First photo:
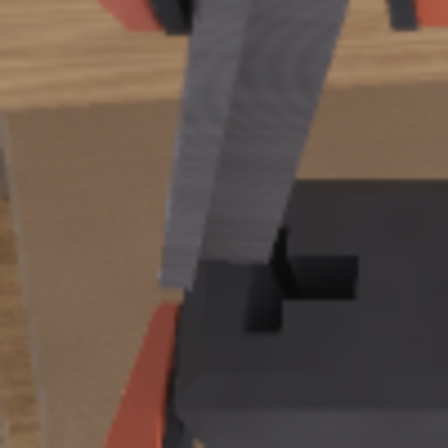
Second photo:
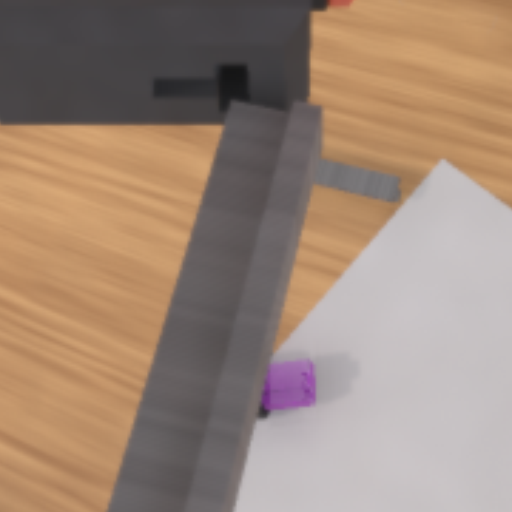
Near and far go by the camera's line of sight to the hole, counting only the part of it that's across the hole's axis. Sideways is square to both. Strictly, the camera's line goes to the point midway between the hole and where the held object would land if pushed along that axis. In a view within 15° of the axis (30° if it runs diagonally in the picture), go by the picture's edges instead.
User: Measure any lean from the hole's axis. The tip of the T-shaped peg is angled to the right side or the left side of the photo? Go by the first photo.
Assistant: It is angled to the left side.
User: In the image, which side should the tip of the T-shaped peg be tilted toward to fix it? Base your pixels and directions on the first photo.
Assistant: Right
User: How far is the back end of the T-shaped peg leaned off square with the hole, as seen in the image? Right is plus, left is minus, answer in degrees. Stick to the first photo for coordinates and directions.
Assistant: 13°
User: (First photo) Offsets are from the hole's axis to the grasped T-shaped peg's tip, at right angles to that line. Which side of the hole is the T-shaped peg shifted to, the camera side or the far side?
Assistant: The far side, 5 mm.
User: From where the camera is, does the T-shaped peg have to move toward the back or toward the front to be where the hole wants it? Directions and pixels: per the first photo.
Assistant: front
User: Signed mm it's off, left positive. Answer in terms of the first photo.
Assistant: 5 mm
